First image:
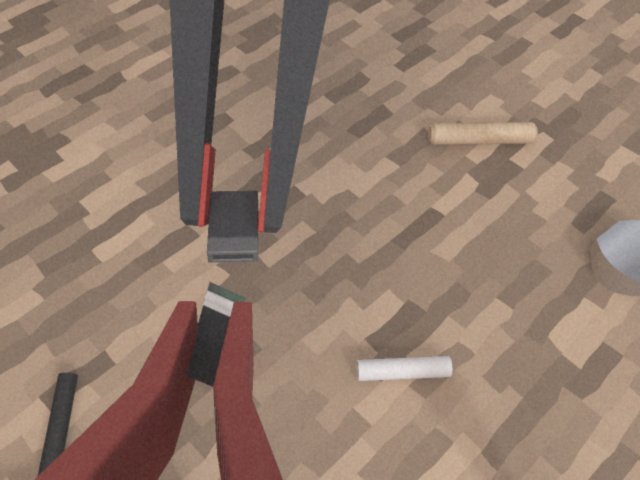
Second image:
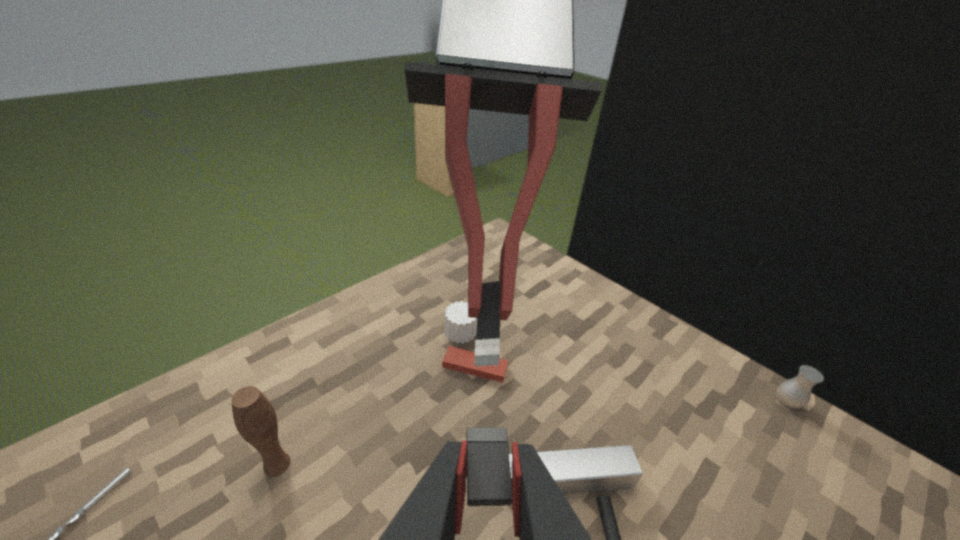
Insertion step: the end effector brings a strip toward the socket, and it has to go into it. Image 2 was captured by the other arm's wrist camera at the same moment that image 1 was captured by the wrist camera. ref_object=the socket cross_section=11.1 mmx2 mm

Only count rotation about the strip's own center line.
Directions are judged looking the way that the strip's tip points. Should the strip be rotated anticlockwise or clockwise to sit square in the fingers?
anticlockwise

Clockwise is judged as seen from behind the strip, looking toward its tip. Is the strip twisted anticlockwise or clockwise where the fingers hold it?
clockwise
